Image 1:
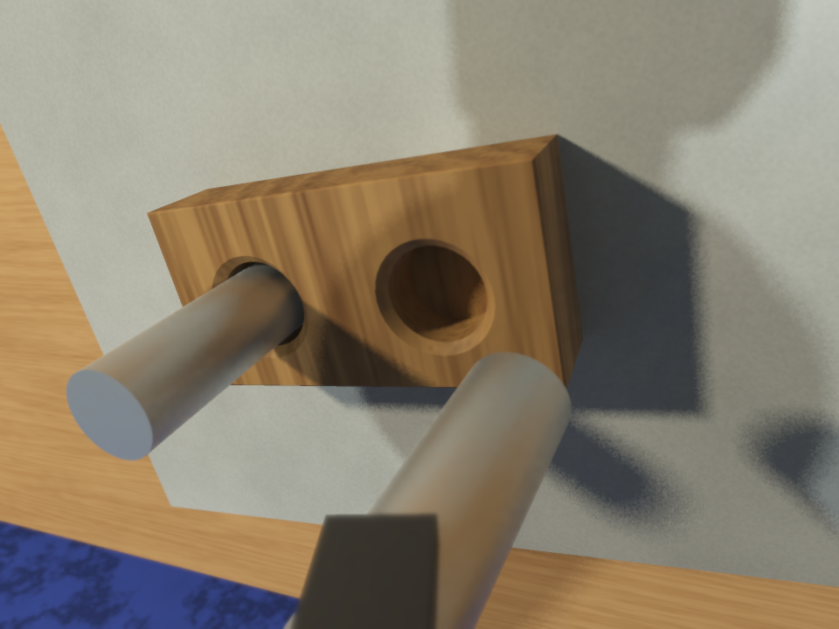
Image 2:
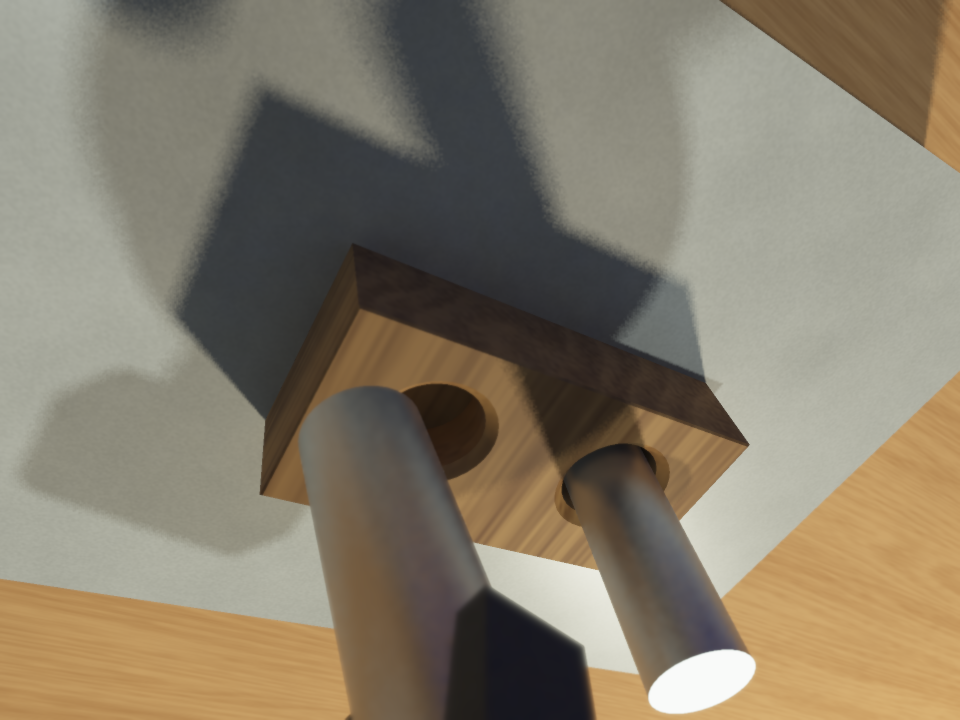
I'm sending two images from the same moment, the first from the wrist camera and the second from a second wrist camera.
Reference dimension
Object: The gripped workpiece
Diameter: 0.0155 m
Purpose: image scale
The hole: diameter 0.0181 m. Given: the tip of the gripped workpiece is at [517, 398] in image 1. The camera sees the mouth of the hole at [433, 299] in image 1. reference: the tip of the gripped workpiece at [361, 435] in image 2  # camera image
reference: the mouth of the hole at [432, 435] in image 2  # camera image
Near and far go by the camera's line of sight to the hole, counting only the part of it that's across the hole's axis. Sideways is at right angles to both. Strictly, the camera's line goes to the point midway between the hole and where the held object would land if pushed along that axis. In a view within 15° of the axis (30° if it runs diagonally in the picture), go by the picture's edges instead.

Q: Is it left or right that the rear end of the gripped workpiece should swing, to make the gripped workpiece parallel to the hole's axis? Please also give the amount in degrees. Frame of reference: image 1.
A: Right, 3 degrees

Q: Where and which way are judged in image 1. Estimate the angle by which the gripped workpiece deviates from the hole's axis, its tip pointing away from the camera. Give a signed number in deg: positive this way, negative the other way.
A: -7

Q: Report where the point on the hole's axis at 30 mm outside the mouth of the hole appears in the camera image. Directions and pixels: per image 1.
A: [353, 392]

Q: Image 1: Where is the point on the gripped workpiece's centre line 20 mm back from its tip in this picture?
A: [460, 496]

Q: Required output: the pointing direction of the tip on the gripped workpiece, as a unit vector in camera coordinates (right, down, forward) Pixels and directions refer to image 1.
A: [0.46, -0.48, 0.75]

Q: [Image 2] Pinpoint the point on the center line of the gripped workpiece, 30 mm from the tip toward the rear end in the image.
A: [424, 642]

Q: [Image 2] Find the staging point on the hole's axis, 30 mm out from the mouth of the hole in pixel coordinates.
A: [464, 594]

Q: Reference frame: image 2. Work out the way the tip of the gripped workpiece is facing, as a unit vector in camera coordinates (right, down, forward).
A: [-0.32, -0.57, 0.76]

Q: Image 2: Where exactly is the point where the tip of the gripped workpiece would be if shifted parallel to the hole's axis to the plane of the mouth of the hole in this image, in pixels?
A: [355, 359]

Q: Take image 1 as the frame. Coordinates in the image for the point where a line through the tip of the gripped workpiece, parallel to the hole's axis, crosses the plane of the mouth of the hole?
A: [540, 345]
